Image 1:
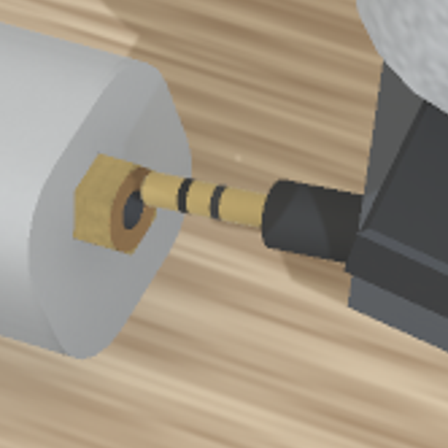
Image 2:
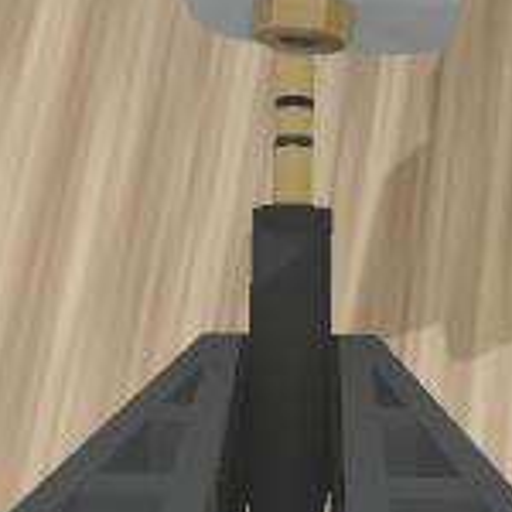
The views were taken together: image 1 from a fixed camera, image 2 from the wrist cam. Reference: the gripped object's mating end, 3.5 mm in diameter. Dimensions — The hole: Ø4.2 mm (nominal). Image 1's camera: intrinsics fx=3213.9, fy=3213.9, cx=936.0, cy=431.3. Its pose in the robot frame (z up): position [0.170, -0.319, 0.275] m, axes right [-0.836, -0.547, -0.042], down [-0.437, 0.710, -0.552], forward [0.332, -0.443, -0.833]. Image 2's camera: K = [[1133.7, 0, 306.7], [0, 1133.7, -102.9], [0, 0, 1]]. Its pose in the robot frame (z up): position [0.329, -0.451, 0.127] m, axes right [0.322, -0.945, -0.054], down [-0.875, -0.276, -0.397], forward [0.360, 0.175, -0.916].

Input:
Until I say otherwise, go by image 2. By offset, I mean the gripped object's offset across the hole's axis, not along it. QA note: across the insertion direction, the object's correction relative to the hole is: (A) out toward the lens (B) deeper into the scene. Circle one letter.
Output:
B
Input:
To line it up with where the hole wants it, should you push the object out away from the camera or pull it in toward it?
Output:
Push out
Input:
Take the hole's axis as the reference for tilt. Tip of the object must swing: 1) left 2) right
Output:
2
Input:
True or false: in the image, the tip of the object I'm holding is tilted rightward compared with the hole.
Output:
False
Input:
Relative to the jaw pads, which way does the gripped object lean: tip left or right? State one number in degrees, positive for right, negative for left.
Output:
0
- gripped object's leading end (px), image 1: (146, 187)
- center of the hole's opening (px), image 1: (133, 209)
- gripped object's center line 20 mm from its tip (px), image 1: (332, 224)
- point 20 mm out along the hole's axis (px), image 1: (309, 260)
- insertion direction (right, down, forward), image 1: [-0.94, -0.27, 0.23]
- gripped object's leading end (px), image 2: (295, 55)
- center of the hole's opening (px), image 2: (299, 41)
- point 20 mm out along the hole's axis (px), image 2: (275, 253)
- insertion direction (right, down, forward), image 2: [0.11, -0.91, 0.39]
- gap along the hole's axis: 2.7 mm
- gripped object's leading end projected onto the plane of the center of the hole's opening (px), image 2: (298, 27)
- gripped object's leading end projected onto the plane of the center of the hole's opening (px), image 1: (122, 180)
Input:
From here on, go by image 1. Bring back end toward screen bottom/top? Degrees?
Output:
Toward screen bottom, 4°
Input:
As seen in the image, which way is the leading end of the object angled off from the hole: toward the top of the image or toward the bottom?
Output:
bottom
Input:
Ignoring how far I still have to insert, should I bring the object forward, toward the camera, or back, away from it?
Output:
I should bring it back.
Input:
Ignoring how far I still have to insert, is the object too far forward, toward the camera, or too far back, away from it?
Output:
It's too far forward.
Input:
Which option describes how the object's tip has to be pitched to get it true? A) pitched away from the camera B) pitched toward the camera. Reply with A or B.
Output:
A
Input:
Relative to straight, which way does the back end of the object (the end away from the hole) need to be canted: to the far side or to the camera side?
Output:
Camera side
